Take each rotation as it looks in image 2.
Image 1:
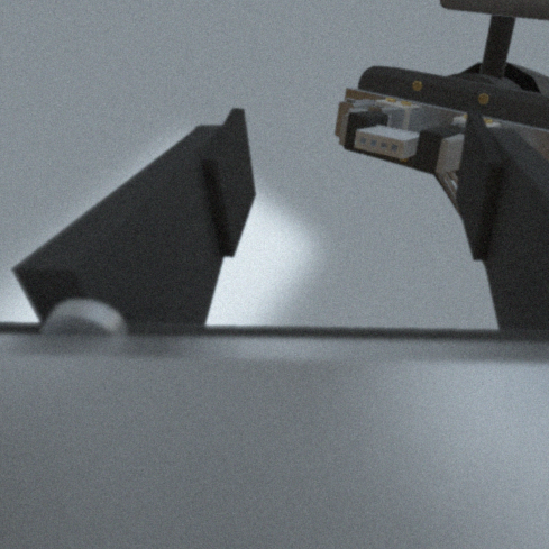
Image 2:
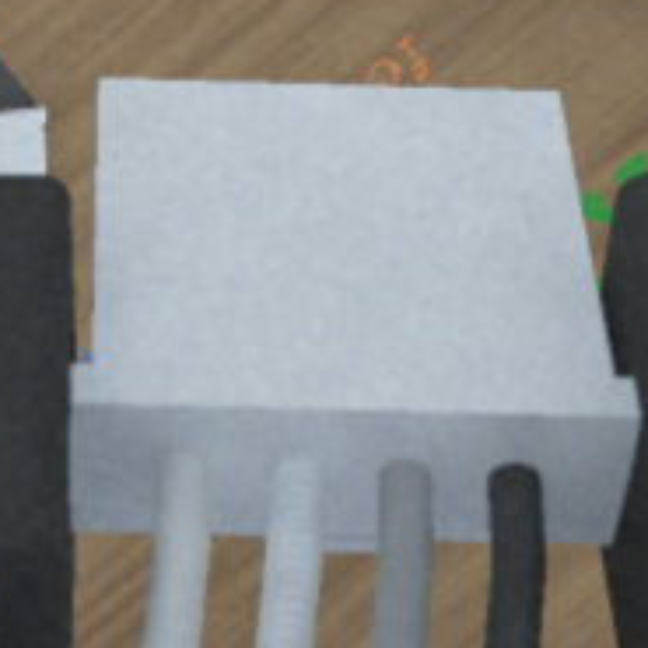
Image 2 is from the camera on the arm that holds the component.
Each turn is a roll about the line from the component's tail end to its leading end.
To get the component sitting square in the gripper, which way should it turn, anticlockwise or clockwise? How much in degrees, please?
Anticlockwise, 2.3°

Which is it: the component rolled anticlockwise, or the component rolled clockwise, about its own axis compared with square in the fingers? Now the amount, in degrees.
Clockwise, 2.3°

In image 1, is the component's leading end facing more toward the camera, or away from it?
Toward
